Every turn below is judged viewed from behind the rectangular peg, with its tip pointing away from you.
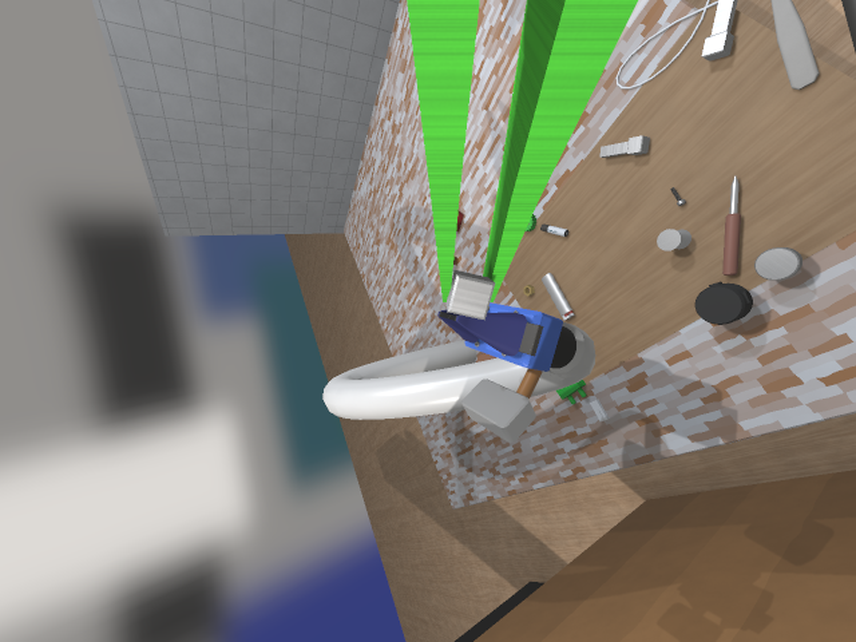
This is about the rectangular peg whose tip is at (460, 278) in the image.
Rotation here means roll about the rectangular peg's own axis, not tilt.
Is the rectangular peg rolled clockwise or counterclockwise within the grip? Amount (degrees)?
13° clockwise
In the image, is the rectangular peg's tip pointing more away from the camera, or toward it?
Away
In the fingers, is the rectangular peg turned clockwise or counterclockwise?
Clockwise
